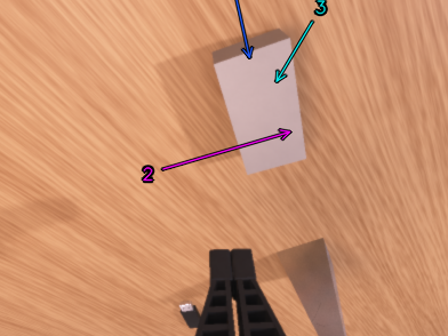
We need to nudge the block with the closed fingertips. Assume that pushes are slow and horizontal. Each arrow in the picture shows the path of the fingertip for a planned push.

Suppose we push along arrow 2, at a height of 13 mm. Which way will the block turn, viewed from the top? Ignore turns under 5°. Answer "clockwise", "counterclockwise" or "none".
counterclockwise
